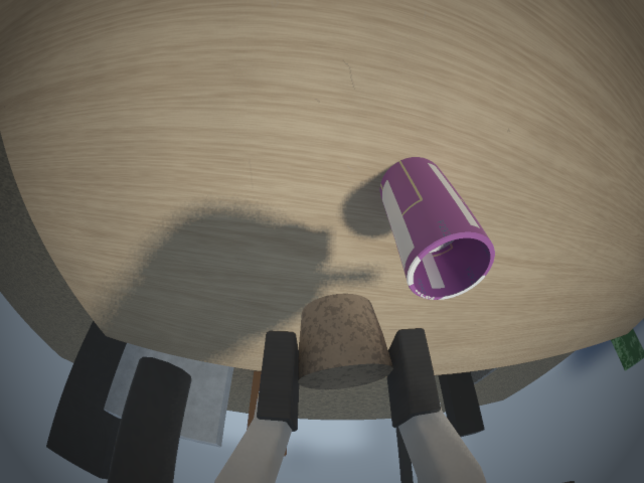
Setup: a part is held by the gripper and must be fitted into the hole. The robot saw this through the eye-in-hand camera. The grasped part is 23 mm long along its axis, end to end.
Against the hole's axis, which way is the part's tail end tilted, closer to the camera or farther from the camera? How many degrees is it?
farther, 7 deg
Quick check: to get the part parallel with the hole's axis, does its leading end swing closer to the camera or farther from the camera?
farther
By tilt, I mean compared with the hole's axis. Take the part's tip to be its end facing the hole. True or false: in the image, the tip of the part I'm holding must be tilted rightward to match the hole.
True
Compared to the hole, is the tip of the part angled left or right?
Left.
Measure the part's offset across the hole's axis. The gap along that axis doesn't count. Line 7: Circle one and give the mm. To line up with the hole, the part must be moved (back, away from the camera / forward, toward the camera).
Forward, toward the camera, 3.1 mm
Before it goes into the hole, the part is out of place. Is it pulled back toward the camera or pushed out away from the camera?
Pushed out
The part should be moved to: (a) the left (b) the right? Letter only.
b
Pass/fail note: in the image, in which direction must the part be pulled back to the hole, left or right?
Right
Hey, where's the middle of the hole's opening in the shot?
[453, 270]
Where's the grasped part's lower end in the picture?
[337, 312]
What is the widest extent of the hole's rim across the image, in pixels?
83 px
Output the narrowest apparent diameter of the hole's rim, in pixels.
51 px
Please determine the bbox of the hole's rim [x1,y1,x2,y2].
[413, 238, 490, 297]
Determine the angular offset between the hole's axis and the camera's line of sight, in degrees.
53 deg
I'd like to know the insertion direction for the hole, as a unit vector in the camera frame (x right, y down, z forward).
[0.00, -0.65, 0.76]
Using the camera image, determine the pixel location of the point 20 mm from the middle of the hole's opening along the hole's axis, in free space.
[474, 323]
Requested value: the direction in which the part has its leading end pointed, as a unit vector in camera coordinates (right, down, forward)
[-0.09, -0.73, 0.68]
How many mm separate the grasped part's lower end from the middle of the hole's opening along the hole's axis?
2.9 mm
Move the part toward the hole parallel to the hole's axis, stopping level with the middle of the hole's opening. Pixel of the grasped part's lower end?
[336, 305]
